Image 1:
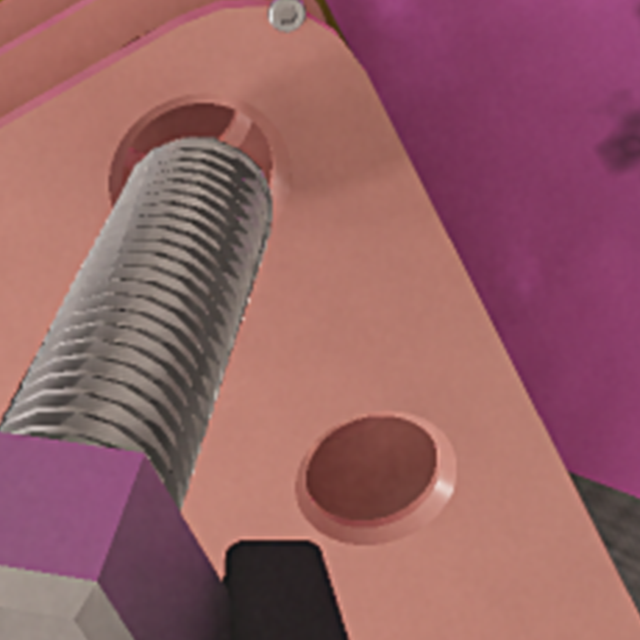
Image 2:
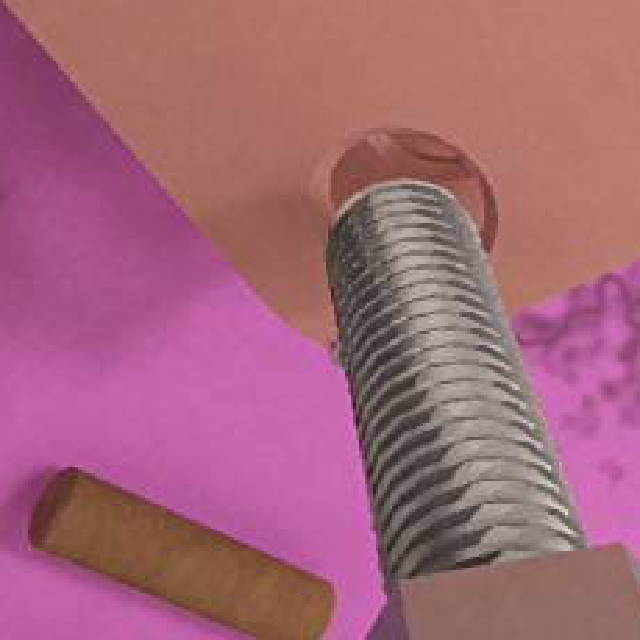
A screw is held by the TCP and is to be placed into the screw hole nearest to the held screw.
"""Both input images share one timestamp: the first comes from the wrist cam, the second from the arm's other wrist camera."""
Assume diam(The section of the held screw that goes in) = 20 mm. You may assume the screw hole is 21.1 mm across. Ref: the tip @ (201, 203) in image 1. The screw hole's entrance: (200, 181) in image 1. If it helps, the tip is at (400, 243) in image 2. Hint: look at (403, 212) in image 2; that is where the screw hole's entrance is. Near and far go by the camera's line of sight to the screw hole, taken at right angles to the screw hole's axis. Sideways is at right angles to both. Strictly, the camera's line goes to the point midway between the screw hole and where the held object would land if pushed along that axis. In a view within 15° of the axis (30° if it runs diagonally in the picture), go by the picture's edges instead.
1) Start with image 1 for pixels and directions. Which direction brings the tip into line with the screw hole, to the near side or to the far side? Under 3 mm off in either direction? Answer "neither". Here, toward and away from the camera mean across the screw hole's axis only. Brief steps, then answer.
Image 1: tip at (201, 203), screw hole at (200, 181)
Image 2: tip at (400, 243), screw hole at (403, 212)
Let g be the gap along the axis, d the offset away from image 1's camera, and s the offset to the right in image 1
s ≈ -0.8 mm
In image 1 it looks 2.8 mm out along the axis: 0.41 g + 0.91 d = 2.8
In image 2 it looks 3.9 mm out along the axis: 0.55 g - 0.65 d + 0.53 s = 3.9
Solving: g = 7.5 mm, d = -0.3 mm
Answer: neither

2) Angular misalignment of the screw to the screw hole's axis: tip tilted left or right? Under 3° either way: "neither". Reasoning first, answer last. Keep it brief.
Tip at (201, 203)
50 mm back along its center line: (113, 410)
If it were straight, that would be at (265, 404)
The difference has a component of 146.9 px left
At about 9.84 px/mm, that's 146.9 / 9.84 = 14.9 mm
Its tail end leans asin(14.9 / 50) = 17° that way, so its tip points right
Answer: right
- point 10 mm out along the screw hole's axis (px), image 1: (210, 211)
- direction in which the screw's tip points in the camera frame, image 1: [0.25, -0.48, 0.84]
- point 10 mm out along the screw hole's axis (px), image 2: (389, 254)
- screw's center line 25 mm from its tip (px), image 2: (429, 352)
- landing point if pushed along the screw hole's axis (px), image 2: (409, 213)
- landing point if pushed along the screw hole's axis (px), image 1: (194, 180)
